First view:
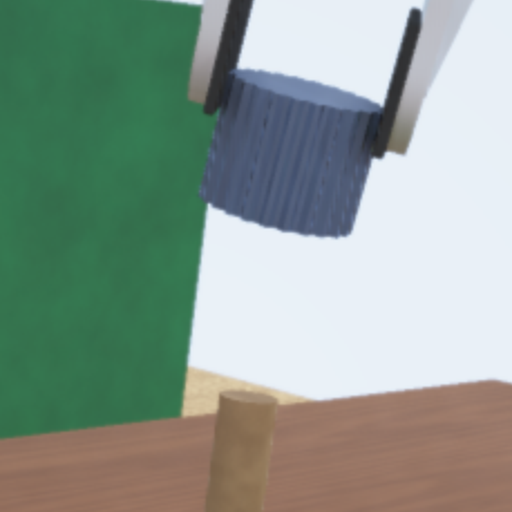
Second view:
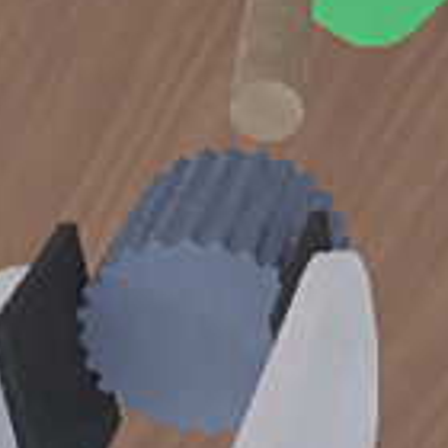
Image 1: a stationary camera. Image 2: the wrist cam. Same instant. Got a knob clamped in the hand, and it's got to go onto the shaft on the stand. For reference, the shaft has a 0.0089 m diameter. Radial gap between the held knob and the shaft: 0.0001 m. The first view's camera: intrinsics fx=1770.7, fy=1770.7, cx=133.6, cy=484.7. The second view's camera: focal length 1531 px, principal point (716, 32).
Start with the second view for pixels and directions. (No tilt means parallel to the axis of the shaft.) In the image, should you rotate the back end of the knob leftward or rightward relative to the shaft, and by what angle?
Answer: Rightward, 8.8°

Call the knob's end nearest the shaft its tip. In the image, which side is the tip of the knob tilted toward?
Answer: Right

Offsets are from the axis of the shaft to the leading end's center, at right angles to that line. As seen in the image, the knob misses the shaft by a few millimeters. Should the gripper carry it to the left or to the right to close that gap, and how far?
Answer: To the right, 0.7 mm

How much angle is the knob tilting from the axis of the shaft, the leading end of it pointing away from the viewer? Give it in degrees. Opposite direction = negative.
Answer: +4.3

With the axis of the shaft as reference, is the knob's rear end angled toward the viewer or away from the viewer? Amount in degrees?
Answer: 4.3° toward
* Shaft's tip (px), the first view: (248, 396)
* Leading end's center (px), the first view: (275, 212)
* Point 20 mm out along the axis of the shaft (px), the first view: (266, 264)
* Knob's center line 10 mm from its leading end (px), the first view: (292, 145)
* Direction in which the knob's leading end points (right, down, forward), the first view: [-0.23, 0.90, 0.36]
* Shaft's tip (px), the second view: (266, 111)
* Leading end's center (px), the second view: (242, 240)
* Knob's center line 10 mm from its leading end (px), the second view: (218, 292)
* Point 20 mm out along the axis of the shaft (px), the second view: (253, 208)
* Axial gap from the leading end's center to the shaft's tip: 27.7 mm
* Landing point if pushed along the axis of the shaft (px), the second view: (261, 101)
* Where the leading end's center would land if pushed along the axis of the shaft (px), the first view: (250, 398)
